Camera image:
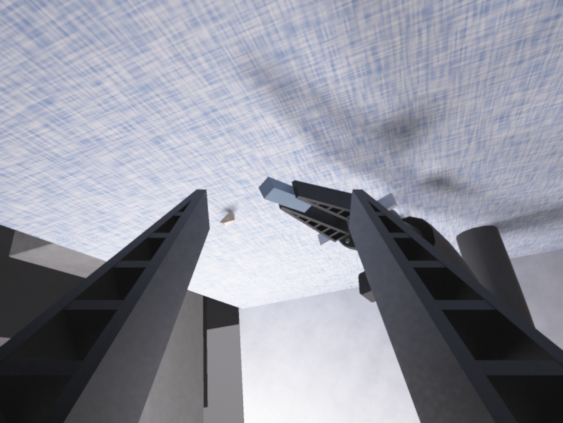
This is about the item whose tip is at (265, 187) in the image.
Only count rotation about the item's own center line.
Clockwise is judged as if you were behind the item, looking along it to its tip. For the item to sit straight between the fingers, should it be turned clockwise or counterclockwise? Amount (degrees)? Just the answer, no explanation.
counterclockwise, 13 degrees
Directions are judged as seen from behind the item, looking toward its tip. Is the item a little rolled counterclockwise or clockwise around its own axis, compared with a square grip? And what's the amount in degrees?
clockwise, 13 degrees
